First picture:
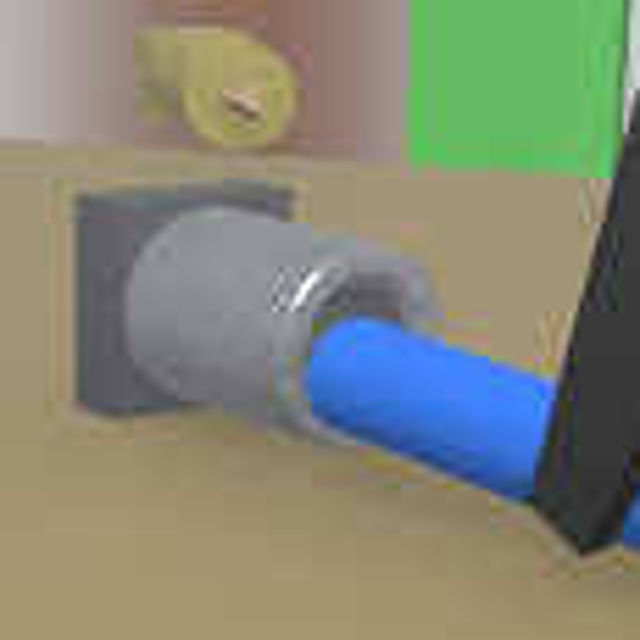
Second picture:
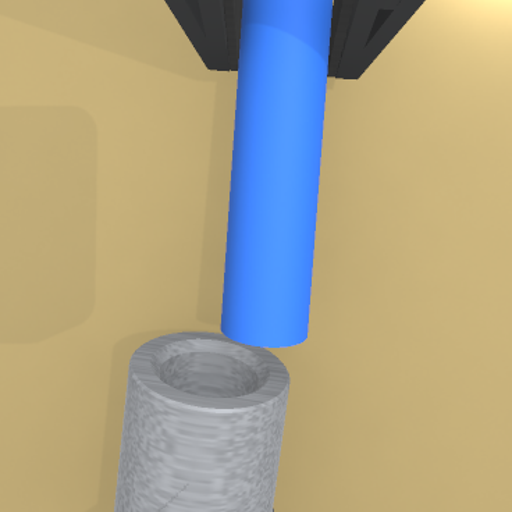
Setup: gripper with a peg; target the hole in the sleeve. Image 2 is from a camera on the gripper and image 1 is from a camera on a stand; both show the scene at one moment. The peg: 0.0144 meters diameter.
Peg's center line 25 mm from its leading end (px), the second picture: (274, 180)
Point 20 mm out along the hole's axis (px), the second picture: (224, 249)
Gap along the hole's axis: 7 mm
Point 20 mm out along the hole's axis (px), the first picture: (470, 379)
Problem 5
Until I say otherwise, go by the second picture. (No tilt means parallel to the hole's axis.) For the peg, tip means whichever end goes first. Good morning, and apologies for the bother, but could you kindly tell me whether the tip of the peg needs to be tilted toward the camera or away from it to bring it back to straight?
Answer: Away
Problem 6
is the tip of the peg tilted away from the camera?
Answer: no
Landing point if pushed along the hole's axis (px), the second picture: (258, 370)
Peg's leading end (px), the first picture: (350, 372)
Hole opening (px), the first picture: (365, 348)
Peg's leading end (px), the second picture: (263, 330)
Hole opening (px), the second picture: (210, 366)
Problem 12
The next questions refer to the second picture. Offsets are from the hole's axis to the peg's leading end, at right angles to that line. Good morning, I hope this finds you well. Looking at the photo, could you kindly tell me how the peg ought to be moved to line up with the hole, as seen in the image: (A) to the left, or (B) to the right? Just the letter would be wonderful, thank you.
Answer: A
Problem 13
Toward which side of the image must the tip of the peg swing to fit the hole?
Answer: Left
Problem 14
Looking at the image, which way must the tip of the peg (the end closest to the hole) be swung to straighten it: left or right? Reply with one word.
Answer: left
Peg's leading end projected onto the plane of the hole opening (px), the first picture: (315, 362)
